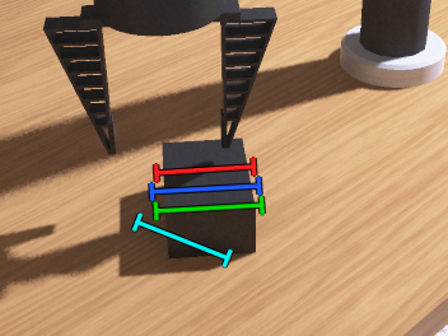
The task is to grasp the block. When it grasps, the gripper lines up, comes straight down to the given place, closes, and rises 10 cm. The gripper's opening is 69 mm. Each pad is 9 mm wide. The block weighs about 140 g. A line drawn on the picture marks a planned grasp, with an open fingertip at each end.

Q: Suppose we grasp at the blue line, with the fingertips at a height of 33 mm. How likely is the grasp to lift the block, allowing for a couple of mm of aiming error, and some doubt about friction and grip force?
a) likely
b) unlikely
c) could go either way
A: a
